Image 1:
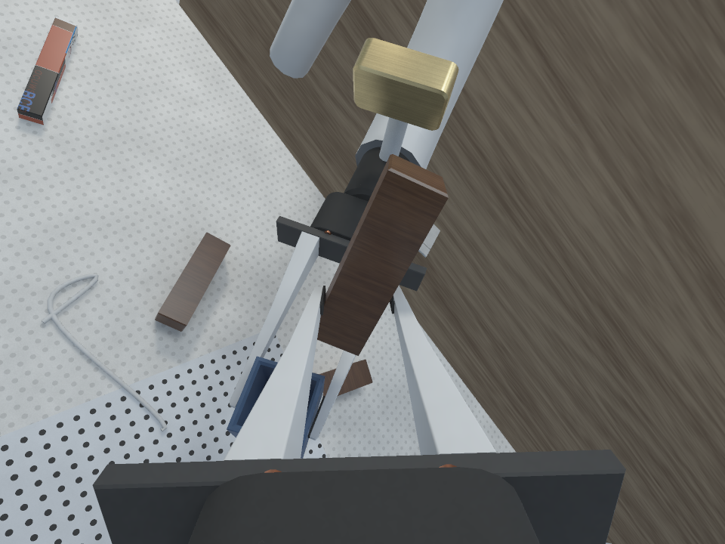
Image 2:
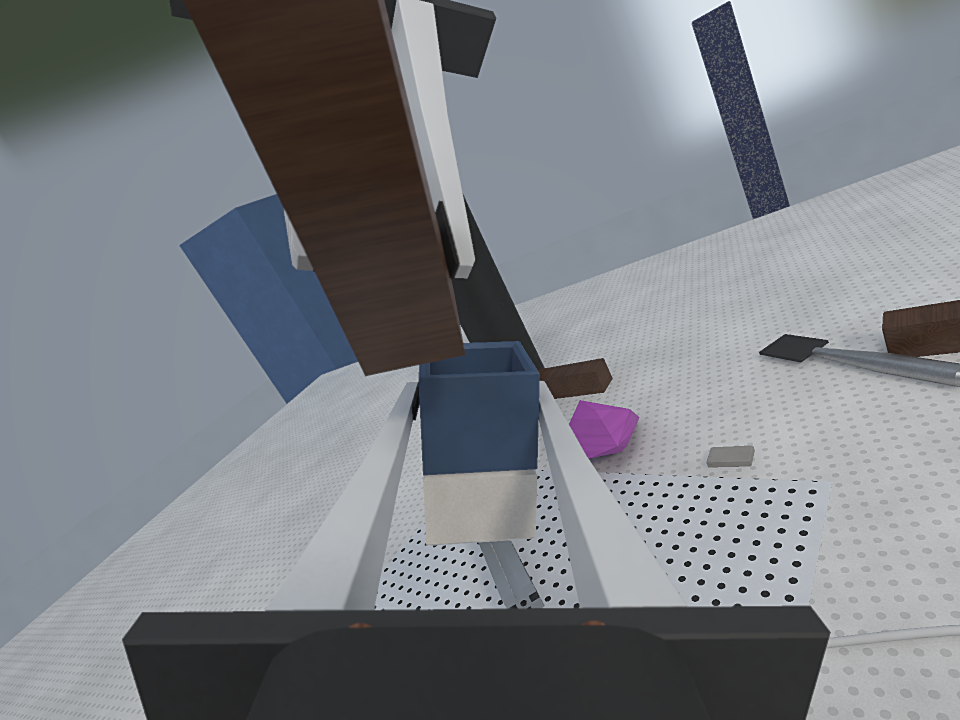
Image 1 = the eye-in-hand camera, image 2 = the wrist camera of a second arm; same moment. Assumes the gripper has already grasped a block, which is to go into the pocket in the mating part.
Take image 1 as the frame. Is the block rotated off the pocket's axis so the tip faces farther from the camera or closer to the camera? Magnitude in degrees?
Closer, 26.1°
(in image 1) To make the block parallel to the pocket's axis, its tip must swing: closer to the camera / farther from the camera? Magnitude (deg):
Farther, 26.1°
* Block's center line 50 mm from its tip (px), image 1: (378, 250)
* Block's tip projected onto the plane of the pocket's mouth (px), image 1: (335, 344)
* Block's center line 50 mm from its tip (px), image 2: (350, 152)
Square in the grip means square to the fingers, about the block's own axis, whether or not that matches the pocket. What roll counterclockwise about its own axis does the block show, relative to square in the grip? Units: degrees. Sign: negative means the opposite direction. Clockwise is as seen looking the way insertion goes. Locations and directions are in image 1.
-7.4
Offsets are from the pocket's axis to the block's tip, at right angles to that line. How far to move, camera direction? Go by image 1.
28 mm toward the camera.
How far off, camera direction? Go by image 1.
28 mm too far from the camera.
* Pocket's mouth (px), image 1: (277, 401)
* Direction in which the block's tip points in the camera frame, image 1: [-0.39, 0.79, 0.47]
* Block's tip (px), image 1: (337, 331)
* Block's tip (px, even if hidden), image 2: (412, 332)
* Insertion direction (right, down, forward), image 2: [0.01, 0.95, 0.30]
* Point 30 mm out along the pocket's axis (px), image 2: (473, 268)
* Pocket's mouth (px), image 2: (474, 357)
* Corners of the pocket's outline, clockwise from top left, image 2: (429, 346), (512, 343), (527, 369), (429, 373)
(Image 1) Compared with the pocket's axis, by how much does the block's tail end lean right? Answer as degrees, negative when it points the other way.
+19.8
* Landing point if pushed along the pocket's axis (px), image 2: (416, 399)
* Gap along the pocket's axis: 19 mm
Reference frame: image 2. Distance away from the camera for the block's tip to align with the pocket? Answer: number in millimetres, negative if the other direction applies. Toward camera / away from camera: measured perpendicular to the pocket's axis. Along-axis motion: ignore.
+37
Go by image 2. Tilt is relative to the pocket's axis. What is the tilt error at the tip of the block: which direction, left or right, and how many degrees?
Right, 9.6°
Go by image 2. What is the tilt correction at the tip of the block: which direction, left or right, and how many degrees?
Left, 9.6°
